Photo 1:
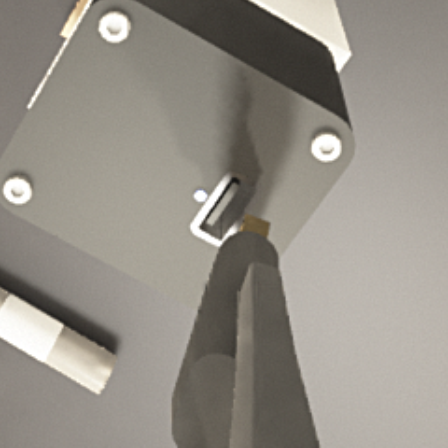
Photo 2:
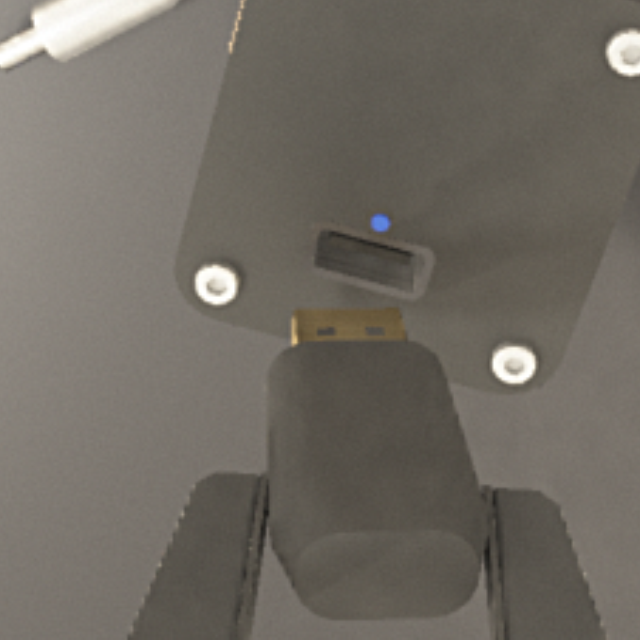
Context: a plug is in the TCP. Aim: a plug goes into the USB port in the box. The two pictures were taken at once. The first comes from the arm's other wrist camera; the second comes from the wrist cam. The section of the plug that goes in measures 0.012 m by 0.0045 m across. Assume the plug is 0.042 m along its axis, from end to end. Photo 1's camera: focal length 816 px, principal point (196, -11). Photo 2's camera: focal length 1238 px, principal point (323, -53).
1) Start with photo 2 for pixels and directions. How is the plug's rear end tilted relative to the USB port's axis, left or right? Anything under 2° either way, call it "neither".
Right
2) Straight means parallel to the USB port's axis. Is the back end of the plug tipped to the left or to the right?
right
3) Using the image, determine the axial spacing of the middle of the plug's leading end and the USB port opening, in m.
0.007
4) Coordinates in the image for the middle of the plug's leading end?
(346, 326)
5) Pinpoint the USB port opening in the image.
(368, 260)
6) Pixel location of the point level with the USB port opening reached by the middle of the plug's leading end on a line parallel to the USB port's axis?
(348, 293)
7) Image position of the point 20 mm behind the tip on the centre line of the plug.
(362, 423)
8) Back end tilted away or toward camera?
toward
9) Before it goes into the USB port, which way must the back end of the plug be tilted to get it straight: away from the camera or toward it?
The back end must be tilted 8.4° away from the camera.
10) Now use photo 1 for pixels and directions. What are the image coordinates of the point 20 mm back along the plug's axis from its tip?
(233, 310)
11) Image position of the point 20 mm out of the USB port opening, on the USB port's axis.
(223, 281)
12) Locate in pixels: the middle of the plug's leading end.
(247, 248)
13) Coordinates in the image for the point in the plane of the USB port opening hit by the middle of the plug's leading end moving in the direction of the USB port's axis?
(247, 226)
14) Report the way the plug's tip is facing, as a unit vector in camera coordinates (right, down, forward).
[0.16, -0.15, 0.98]
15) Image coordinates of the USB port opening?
(226, 209)
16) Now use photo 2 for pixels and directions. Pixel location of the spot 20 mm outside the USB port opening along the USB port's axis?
(362, 368)
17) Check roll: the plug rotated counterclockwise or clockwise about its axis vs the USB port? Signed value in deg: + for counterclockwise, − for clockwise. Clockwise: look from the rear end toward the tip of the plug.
+14.1
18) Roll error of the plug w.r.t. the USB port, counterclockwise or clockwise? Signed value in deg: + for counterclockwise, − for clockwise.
+14.1
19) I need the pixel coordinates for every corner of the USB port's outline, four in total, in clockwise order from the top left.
(321, 227), (426, 256), (414, 292), (309, 264)
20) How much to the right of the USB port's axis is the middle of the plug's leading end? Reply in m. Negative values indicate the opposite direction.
-0.002
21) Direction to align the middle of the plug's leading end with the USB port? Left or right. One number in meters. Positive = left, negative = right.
-0.002
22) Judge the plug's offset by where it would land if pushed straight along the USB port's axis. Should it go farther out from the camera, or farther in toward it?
Farther in toward the camera, 5 mm.
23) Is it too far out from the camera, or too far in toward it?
Too far out from the camera, 5 mm.
